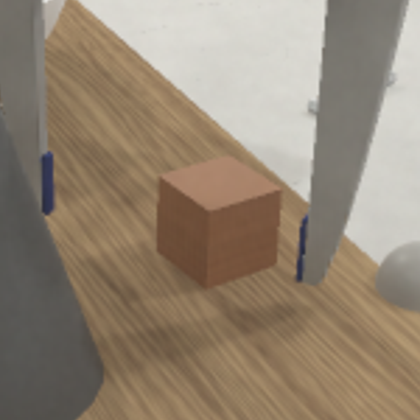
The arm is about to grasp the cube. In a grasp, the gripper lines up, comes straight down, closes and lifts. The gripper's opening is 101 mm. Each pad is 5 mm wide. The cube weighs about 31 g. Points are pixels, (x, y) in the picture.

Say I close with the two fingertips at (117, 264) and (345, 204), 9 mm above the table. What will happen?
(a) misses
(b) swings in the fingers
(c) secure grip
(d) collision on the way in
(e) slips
c
